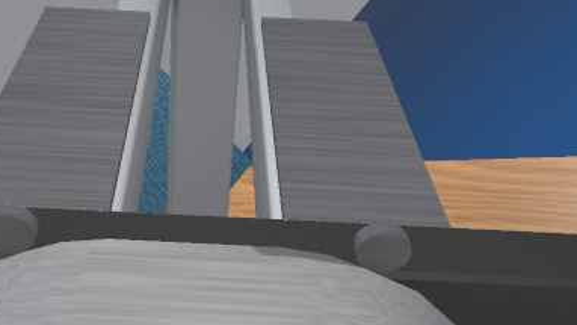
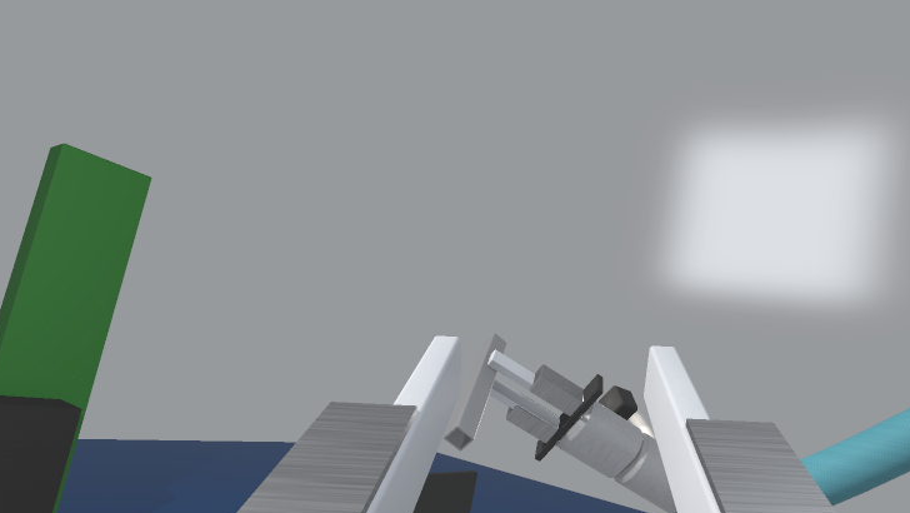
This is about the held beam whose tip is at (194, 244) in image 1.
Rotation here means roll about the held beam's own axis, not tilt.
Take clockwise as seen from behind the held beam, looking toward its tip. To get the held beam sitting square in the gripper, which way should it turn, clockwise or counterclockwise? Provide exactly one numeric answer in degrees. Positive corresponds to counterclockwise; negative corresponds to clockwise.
-9

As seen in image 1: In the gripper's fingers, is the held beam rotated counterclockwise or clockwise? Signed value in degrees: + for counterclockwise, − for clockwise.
9

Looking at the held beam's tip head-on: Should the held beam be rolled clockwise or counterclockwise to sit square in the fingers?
Counterclockwise
